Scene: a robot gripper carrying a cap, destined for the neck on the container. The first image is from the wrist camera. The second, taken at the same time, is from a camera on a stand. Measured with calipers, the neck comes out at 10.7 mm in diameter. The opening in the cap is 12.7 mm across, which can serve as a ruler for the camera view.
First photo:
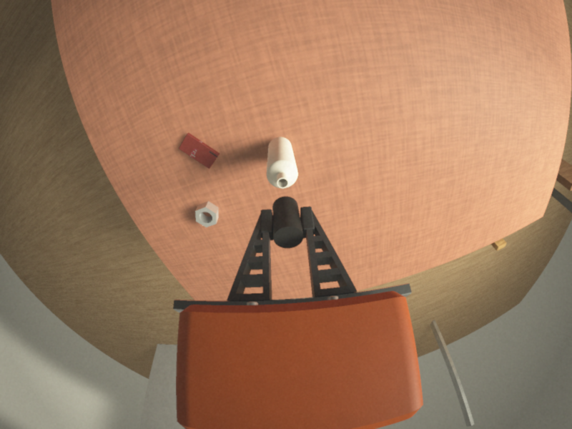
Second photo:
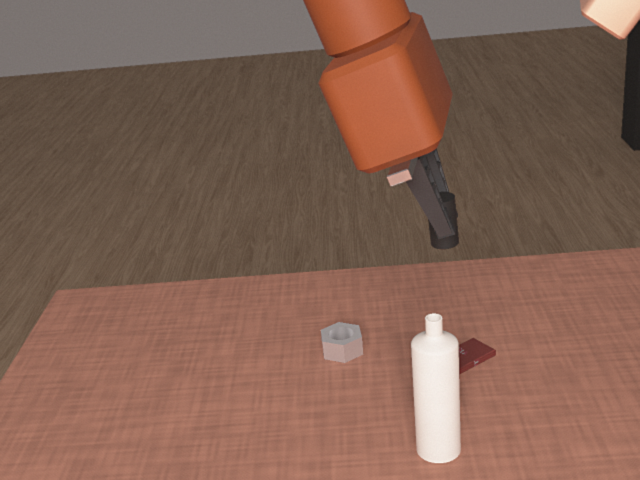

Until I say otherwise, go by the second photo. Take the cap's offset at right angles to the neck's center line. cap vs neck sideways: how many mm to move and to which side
8.4 mm, left
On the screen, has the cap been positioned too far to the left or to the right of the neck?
It has been positioned too far to the right.
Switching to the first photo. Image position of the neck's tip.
(282, 183)
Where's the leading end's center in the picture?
(285, 206)
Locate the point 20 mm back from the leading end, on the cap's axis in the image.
(287, 226)
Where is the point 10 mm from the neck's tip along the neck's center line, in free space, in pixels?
(283, 188)
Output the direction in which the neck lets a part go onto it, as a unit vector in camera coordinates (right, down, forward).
[-0.05, -0.56, 0.82]
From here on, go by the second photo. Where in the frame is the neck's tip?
(433, 317)
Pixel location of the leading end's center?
(444, 243)
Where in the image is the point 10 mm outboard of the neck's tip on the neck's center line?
(433, 303)
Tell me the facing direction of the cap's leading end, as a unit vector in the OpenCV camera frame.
[0.15, 0.90, 0.42]
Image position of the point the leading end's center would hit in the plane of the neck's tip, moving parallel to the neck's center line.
(447, 318)
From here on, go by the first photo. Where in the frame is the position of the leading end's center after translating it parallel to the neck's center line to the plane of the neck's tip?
(282, 174)
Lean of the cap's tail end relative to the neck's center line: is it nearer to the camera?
no
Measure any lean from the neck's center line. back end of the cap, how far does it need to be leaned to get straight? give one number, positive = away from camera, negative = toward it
-3°
